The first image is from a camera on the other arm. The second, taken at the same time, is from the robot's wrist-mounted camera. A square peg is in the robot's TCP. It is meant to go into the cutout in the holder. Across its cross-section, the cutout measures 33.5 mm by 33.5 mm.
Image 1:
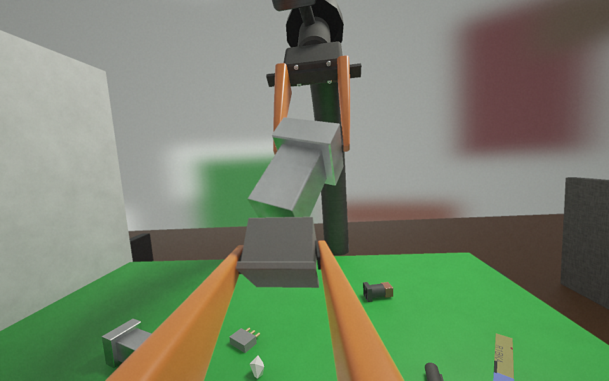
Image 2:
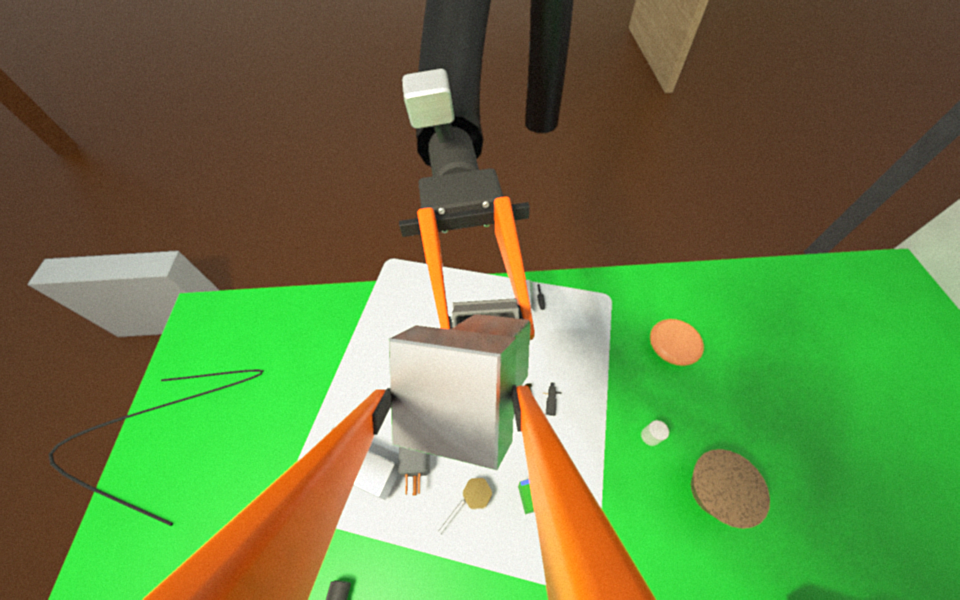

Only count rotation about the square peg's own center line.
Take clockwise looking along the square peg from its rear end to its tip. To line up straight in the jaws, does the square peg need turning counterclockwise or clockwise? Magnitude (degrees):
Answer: counterclockwise, 3 deg
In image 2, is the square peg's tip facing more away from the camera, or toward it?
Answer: away
